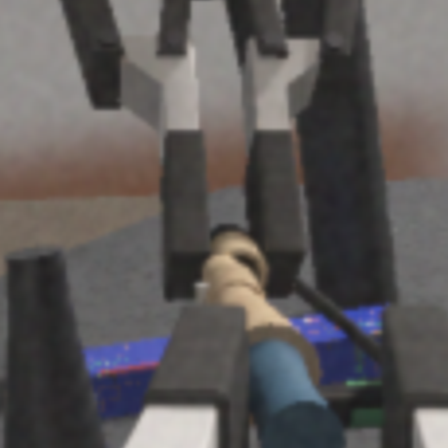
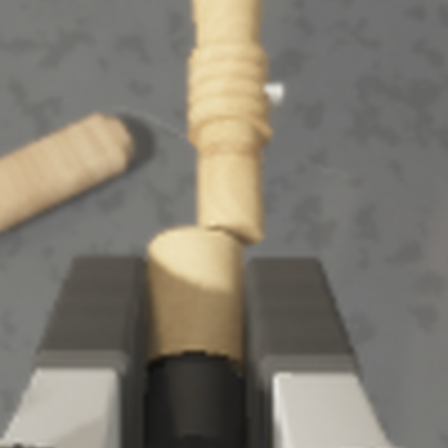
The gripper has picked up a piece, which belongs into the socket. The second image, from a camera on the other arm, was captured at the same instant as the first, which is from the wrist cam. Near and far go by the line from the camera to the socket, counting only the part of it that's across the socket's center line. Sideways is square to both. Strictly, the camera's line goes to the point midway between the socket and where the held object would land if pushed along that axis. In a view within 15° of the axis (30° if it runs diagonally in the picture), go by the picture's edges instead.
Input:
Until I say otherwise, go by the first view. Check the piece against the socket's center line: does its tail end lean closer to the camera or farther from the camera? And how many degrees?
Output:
Closer, 2°
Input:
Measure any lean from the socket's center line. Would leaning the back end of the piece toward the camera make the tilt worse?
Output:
Yes
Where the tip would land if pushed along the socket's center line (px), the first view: [220, 272]
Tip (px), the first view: [220, 274]
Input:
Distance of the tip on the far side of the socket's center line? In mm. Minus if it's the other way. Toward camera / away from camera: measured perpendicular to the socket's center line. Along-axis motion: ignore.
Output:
-2.5
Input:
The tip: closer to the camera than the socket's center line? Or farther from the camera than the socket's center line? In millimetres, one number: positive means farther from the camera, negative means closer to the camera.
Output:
-2.5
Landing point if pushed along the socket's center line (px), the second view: [231, 244]
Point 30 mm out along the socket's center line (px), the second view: [197, 38]
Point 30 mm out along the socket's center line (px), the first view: [264, 325]
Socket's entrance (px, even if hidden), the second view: [196, 247]
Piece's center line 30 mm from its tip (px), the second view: [228, 23]
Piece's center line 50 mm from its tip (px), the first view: [259, 354]
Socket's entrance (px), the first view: [240, 276]
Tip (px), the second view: [231, 236]
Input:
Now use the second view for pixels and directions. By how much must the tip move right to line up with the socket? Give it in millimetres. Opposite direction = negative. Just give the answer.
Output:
-4.1
